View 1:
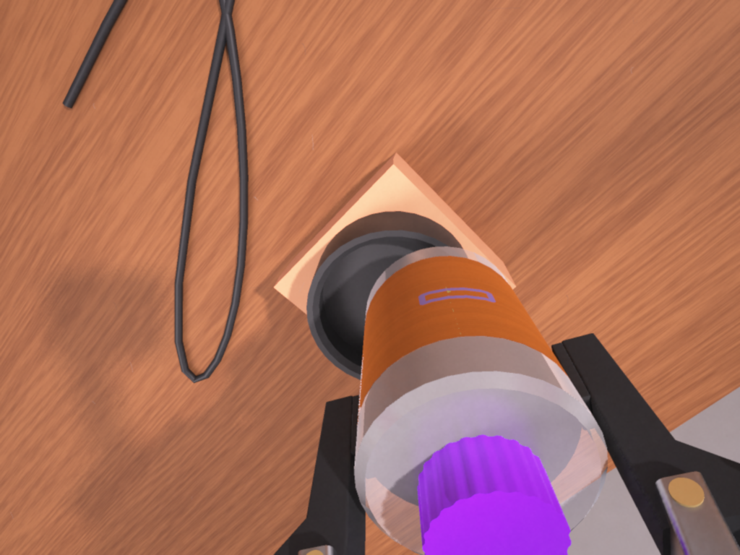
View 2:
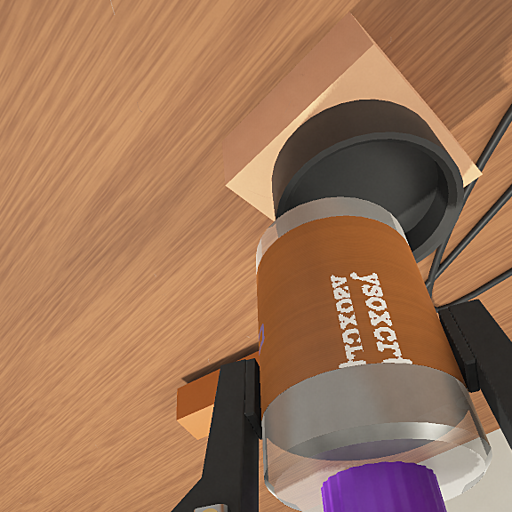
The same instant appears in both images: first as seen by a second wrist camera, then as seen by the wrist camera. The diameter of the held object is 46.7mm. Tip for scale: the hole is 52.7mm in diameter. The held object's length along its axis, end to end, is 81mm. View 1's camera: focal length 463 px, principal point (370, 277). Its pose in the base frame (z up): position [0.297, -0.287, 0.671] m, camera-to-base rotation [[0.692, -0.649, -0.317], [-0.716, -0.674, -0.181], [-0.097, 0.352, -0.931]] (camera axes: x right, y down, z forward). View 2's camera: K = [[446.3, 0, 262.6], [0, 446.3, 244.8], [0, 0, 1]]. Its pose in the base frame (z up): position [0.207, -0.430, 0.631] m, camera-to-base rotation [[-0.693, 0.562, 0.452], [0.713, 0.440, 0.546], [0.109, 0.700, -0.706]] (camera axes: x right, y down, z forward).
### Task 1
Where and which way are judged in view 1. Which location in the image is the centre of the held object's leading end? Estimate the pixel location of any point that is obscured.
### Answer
(438, 313)
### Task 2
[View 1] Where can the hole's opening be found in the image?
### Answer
(394, 314)
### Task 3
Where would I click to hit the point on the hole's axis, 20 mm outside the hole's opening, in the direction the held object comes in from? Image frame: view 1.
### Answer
(394, 345)
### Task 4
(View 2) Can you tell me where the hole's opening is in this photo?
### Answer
(368, 217)
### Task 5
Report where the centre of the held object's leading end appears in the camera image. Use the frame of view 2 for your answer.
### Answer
(329, 252)
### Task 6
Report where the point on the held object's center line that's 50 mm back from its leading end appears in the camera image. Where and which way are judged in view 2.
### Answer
(359, 398)
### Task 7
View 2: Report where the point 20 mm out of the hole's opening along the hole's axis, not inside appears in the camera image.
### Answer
(384, 259)
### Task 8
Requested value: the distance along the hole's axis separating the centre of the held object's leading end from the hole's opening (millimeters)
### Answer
9.9 mm
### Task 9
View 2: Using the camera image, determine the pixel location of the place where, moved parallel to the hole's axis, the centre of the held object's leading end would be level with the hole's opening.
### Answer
(324, 232)
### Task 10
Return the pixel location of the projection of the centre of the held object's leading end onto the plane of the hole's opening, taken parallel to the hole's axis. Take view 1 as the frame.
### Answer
(436, 299)
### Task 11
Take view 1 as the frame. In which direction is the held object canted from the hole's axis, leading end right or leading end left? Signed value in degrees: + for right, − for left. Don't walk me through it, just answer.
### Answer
-0.9
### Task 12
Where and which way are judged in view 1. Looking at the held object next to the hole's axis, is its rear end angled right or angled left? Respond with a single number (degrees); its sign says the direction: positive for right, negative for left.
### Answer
0.9
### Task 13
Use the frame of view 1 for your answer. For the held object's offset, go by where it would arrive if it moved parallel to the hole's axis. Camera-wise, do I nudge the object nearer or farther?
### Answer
farther
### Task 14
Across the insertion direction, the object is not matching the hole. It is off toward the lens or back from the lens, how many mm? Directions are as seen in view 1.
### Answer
Toward the lens, 3.9 mm.
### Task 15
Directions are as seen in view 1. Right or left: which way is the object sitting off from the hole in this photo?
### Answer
right
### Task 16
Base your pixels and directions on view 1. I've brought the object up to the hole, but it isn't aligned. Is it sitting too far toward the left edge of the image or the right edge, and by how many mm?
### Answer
The right edge, 14.8 mm
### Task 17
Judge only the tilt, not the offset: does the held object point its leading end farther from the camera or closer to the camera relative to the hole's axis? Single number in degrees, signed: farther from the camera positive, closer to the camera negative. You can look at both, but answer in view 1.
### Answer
1.3
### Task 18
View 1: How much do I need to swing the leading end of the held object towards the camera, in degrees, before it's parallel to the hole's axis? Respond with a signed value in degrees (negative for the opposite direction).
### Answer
1.3
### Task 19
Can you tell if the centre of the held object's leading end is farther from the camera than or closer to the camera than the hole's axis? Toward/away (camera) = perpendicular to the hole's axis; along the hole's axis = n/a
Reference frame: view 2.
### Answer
farther
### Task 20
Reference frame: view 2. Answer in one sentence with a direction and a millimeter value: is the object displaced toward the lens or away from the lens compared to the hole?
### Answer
It is displaced 0.8 mm away from the lens.
